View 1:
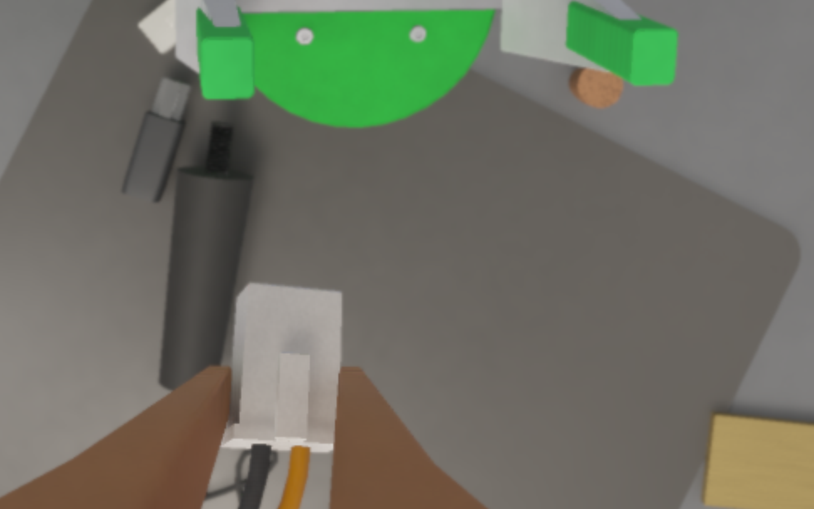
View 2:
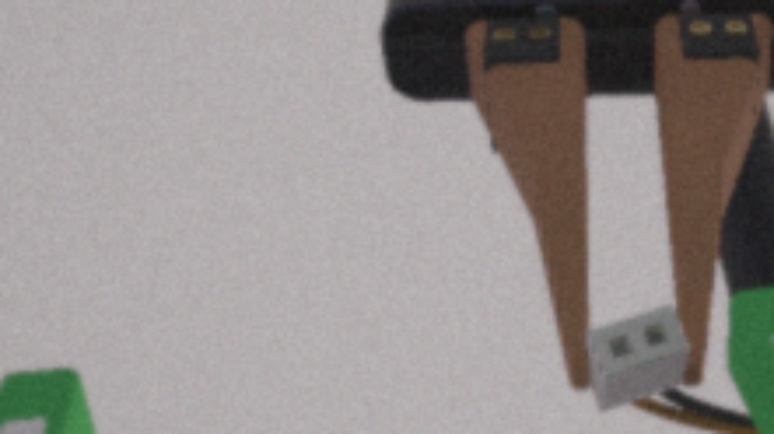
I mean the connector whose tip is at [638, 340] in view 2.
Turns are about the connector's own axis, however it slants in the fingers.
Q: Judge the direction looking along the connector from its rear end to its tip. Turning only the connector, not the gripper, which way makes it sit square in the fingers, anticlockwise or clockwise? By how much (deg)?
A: 18 degrees anticlockwise
